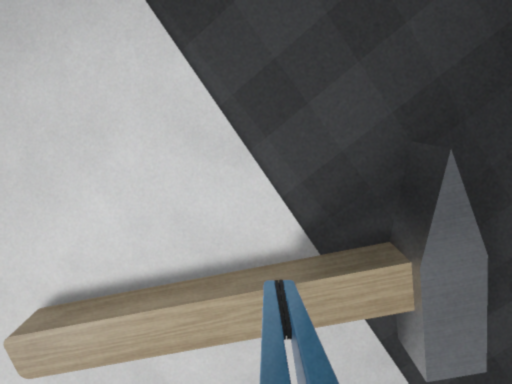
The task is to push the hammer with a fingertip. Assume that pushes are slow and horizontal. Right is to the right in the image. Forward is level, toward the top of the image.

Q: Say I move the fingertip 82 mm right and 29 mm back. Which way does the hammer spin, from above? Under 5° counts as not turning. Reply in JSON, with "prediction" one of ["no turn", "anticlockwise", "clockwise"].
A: {"prediction": "anticlockwise"}

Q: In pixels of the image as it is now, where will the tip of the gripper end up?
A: (443, 335)

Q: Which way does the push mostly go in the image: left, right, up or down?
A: right
